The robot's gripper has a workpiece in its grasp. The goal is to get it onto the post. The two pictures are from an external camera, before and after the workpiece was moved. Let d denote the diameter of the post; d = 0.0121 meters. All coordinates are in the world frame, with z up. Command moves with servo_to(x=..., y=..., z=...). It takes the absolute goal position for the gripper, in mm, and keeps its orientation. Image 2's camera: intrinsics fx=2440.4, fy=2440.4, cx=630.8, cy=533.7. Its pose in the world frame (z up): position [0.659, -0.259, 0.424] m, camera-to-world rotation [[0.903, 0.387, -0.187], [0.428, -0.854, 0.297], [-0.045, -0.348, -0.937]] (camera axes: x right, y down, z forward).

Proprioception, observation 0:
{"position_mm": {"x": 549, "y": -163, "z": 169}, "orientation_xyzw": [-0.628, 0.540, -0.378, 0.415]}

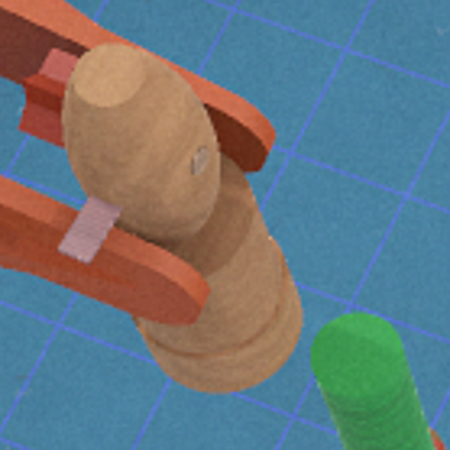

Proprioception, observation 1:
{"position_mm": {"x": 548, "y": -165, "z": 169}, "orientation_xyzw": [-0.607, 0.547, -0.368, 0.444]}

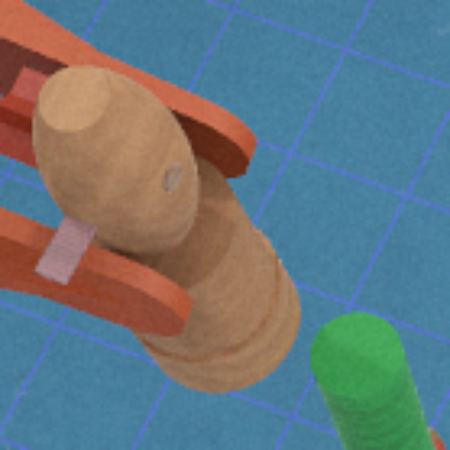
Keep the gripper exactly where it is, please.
servo_to(x=548, y=-165, z=169)

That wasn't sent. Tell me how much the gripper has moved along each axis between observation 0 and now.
{"x": -1, "y": -2, "z": 0}
